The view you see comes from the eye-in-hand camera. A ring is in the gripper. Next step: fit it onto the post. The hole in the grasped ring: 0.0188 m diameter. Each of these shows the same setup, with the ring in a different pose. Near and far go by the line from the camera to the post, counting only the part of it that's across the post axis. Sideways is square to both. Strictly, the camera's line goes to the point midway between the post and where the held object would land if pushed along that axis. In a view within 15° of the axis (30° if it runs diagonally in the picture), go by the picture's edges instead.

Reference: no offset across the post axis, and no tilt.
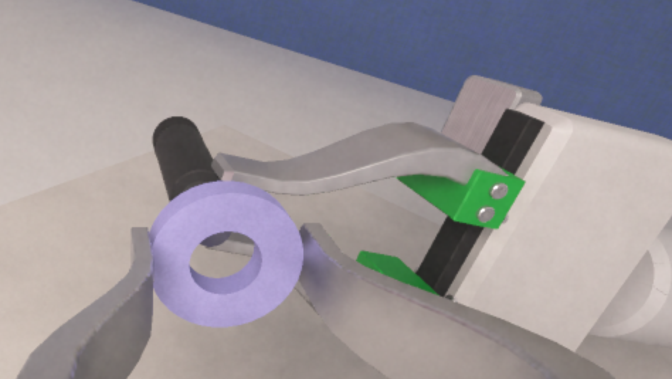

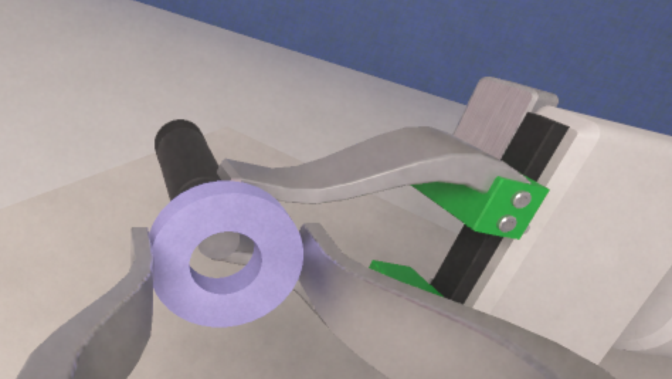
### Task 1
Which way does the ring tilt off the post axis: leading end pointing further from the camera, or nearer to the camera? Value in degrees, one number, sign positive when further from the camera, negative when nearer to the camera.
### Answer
-0.1
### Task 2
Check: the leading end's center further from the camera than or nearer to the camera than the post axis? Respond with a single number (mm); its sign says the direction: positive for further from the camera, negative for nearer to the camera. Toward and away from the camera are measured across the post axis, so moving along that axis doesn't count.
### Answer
1.7
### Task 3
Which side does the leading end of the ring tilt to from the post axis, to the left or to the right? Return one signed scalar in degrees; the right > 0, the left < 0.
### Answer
0.0

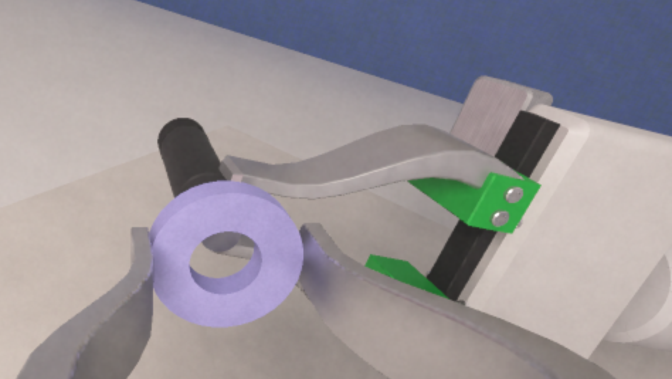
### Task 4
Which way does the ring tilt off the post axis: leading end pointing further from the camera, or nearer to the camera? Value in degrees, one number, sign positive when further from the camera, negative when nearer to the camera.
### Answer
0.0
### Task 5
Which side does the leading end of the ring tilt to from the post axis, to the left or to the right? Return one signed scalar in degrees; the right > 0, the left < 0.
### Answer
-0.1
